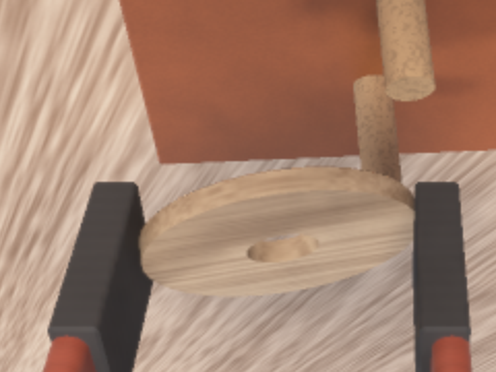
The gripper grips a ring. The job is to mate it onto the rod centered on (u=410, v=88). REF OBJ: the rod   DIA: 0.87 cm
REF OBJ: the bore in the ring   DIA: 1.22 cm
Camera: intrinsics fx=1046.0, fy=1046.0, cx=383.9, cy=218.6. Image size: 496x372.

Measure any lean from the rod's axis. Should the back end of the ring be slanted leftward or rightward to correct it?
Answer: It should be slanted leftward.
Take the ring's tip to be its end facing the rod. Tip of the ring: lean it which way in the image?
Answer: Right
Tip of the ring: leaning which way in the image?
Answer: Left
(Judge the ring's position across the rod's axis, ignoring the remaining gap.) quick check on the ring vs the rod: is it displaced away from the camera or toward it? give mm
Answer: away from the camera, 4 mm
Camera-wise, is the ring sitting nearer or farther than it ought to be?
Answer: farther
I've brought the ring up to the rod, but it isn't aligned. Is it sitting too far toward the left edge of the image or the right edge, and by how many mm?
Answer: The left edge, 24 mm
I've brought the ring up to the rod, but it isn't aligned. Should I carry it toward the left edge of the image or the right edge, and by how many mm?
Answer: The right edge, 24 mm
